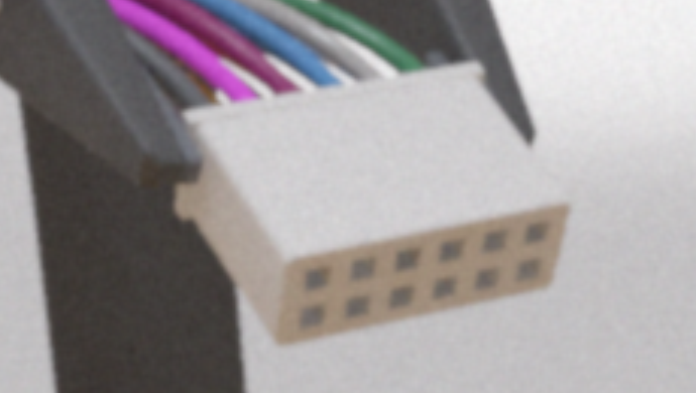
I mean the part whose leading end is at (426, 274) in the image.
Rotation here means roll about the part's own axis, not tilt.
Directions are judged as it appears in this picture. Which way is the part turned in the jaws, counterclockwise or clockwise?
counterclockwise
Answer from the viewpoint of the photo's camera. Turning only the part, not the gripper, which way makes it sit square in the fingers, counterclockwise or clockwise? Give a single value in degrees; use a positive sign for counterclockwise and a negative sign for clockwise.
-8
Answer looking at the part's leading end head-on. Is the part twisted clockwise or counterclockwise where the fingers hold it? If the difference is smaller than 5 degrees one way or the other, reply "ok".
counterclockwise
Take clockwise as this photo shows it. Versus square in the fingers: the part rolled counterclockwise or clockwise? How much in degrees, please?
counterclockwise, 8 degrees
